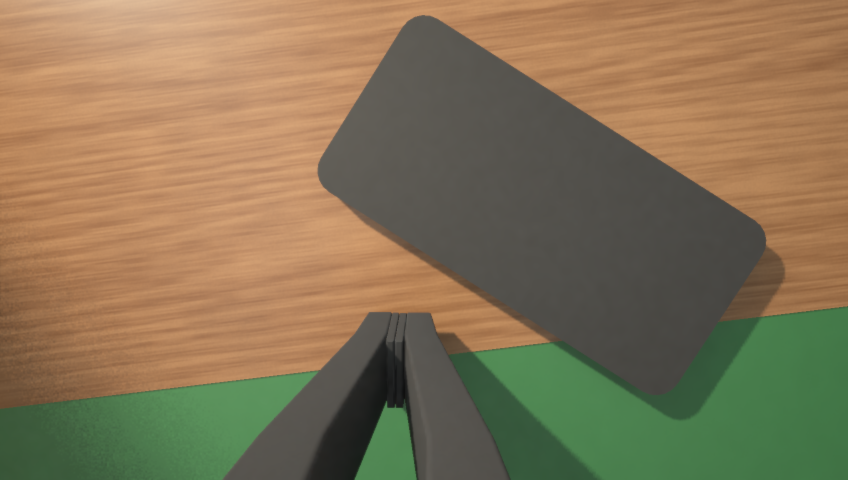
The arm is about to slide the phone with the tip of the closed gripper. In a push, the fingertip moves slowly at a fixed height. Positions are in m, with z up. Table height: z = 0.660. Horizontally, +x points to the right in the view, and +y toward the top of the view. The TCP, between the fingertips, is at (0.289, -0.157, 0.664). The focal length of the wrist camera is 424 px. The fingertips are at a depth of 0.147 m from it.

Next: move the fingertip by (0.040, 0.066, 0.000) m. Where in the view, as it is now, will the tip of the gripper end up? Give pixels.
(516, 149)

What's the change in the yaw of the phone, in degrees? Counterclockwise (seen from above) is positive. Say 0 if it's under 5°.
-35
